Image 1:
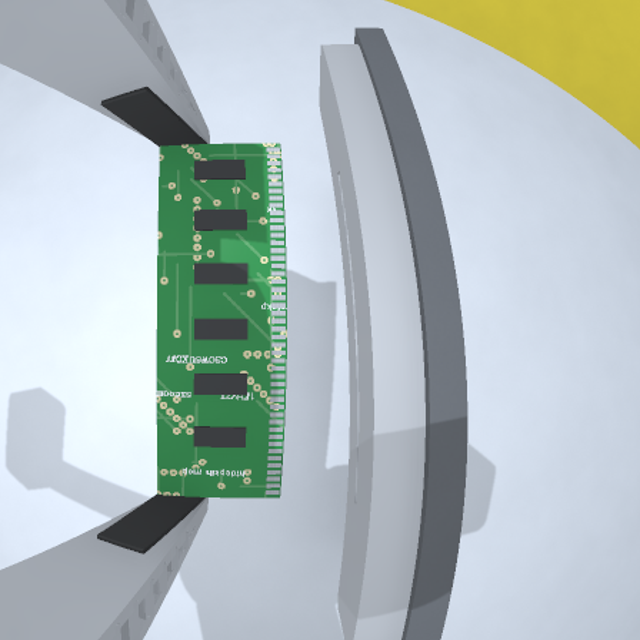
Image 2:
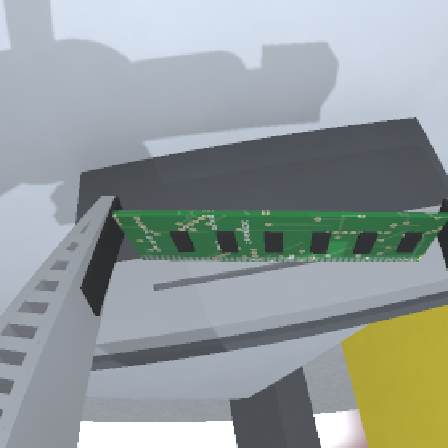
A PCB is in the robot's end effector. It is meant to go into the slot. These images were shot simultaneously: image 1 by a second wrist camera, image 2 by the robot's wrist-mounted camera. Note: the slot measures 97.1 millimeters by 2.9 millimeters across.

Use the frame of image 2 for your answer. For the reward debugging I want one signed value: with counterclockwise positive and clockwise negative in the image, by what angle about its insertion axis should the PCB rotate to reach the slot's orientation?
11°

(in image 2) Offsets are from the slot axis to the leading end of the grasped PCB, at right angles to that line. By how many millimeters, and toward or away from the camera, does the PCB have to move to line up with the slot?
8 mm away from the camera.

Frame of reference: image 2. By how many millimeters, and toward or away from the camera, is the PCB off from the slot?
8 mm toward the camera.

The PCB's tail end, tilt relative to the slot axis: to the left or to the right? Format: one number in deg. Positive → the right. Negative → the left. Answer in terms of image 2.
1

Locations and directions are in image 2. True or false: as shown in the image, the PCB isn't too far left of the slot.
True

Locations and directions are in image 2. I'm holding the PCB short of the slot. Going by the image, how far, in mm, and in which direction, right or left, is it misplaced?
2 mm, right

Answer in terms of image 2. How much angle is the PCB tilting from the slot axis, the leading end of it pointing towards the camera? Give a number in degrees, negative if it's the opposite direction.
-7

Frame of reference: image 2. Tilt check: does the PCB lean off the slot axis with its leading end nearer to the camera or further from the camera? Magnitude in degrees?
Further, 7°
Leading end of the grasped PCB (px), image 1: (286, 320)
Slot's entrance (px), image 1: (355, 326)
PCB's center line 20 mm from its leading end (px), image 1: (208, 320)
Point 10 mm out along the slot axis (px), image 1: (320, 327)
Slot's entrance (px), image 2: (276, 266)
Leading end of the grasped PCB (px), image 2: (280, 259)
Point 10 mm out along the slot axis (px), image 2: (275, 253)
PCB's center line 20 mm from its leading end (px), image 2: (280, 234)
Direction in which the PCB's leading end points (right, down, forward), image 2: [-0.01, 0.45, 0.89]
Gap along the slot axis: 19 mm
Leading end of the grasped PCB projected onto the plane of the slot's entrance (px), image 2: (282, 285)
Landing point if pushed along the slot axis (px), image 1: (360, 318)
